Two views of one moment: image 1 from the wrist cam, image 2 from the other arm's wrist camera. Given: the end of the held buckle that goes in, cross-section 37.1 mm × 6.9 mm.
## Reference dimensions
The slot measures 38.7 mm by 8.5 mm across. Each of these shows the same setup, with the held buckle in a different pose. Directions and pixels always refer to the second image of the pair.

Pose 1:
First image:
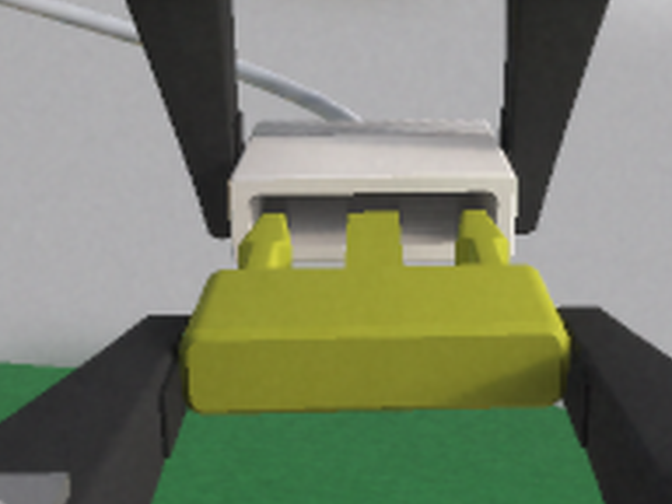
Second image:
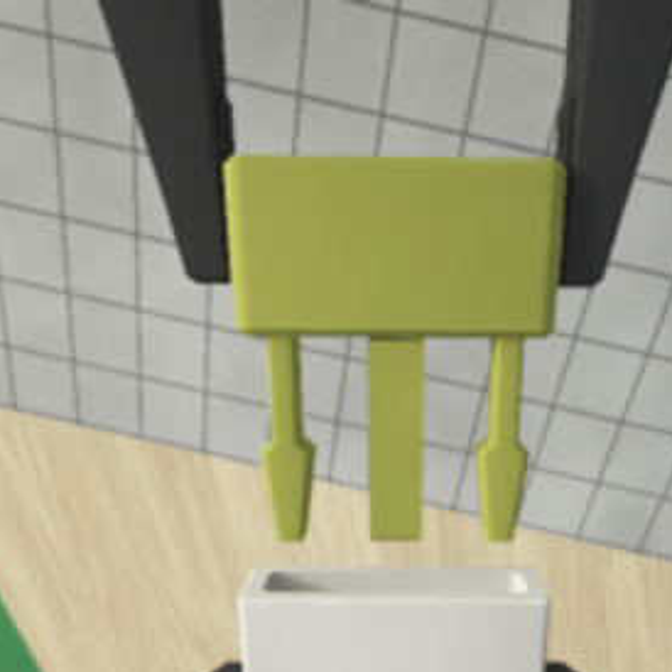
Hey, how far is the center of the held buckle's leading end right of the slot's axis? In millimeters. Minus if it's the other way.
0.0
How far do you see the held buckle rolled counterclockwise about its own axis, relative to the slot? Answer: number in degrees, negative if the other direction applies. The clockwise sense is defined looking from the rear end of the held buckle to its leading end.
0
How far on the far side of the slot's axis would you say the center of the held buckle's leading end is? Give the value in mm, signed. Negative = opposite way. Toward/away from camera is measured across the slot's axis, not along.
0.0
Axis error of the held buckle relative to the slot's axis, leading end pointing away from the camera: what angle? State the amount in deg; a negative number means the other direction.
0
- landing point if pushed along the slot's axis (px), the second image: (395, 581)

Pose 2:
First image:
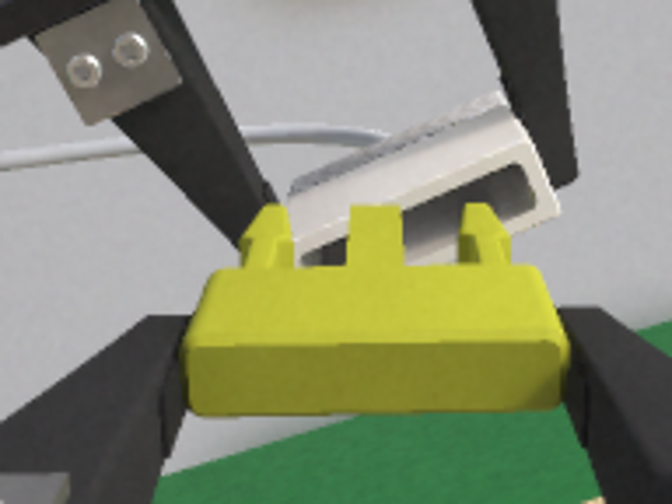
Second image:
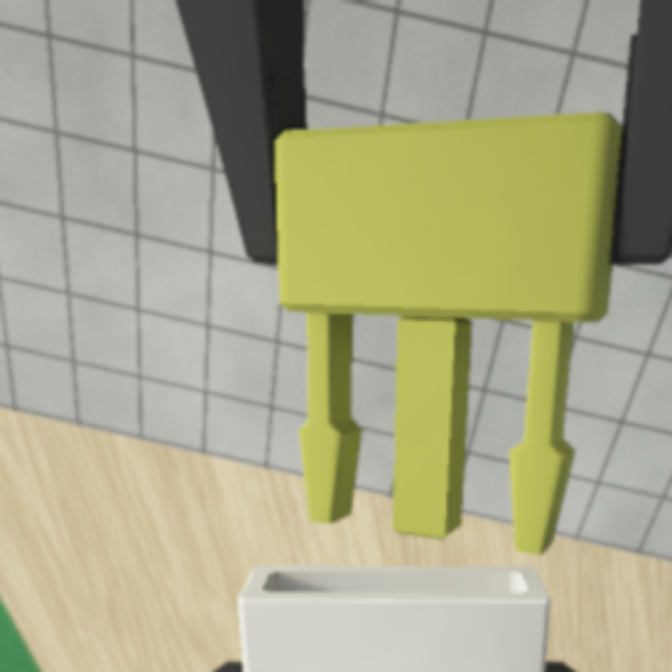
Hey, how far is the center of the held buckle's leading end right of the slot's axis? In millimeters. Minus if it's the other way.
4.6
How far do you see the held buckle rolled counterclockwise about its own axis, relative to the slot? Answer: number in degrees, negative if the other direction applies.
-24
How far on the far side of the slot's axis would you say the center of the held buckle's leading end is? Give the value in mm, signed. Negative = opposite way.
-6.4
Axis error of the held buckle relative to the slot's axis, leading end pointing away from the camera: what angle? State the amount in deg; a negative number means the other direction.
-2
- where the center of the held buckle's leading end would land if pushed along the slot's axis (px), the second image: (426, 598)
